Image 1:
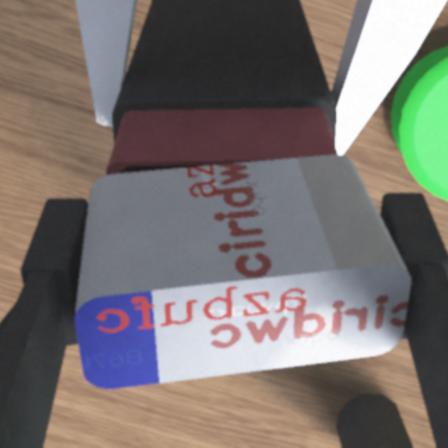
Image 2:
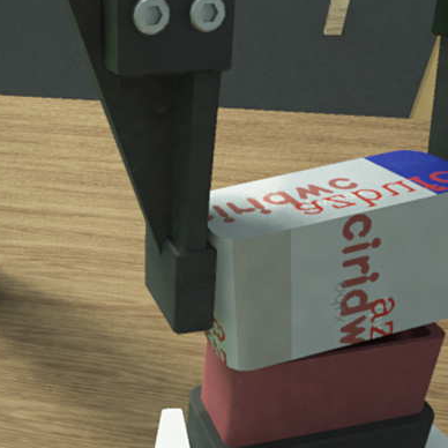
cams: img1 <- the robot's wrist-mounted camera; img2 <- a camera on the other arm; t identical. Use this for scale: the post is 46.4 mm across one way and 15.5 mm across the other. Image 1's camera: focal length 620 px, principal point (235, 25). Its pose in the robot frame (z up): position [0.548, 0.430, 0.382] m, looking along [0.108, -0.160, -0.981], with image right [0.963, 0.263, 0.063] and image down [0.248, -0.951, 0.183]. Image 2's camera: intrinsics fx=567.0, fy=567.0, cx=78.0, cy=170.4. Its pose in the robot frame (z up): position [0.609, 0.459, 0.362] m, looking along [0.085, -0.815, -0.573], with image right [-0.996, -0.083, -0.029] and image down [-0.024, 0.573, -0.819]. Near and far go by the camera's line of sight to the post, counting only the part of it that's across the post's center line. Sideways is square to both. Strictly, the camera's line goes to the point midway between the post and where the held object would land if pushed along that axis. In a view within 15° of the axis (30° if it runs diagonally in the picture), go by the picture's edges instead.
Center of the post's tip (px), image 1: (224, 193)
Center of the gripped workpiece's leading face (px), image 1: (226, 205)
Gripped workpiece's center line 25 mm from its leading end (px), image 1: (245, 312)
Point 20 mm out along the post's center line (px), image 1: (224, 266)
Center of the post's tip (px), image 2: (324, 327)
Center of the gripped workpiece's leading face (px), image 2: (326, 313)
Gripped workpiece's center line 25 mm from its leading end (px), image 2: (328, 203)
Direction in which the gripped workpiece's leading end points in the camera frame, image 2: [0.14, 0.92, 0.37]
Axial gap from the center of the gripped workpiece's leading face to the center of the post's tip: 3.6 mm
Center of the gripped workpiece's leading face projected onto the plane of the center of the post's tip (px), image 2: (323, 327)
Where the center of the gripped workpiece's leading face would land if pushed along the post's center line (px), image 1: (226, 193)
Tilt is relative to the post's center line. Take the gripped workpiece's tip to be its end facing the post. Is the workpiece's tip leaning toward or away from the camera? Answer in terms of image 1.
It's leaning toward the camera.
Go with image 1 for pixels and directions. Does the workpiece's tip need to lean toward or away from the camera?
It needs to lean away from the camera.
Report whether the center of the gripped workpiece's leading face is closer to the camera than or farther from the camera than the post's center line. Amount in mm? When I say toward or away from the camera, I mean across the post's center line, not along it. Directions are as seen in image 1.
0.0 mm
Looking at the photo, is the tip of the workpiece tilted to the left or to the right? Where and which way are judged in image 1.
To the left.
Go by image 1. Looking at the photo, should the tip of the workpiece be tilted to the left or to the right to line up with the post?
To the right.
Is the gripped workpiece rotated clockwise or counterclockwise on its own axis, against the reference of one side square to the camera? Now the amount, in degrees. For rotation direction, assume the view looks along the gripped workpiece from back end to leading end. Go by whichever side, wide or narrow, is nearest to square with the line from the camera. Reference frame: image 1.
Clockwise, 7 degrees
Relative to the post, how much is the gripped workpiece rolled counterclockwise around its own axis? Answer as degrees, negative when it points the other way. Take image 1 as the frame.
0
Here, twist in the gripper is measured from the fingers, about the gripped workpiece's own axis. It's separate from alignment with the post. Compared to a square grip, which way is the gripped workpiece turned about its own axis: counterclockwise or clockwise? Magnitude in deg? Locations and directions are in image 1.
0 degrees
